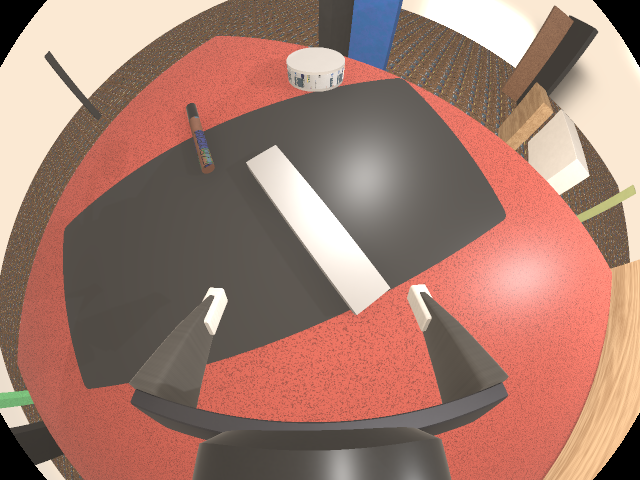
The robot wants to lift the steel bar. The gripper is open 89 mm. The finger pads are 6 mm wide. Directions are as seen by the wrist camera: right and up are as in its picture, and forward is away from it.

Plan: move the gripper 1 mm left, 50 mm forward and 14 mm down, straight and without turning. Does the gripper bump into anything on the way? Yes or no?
No
